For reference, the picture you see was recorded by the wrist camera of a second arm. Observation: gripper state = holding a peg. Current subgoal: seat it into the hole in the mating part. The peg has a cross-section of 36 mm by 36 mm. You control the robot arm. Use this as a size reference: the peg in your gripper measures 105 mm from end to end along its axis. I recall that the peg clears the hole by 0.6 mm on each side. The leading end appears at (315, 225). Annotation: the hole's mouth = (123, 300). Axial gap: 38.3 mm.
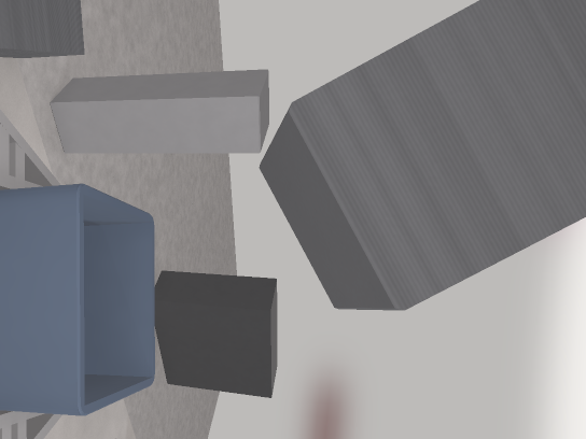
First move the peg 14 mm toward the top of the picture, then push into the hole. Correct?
Not yet. That move goes the wrong way. Swing the peg's tail end 27° toward the bottom of the picture and 17° to the near side, pivoting on its leading end. Twist it 3° clockwise, as seen from its tail end. Move the peg 14 mm toward the bottom of the picture. Then push it straight in.
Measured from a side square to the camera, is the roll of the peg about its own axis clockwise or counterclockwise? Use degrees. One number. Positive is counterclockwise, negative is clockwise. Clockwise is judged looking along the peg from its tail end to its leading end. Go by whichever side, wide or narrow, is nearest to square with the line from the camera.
-1
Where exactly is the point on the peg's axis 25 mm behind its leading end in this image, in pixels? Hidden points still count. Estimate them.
(438, 160)
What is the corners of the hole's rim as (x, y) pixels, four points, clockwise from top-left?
(83, 194), (152, 222), (152, 377), (84, 405)
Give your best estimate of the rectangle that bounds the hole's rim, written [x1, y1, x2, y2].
[83, 194, 152, 405]
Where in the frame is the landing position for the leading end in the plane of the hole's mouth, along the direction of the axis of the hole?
(122, 234)
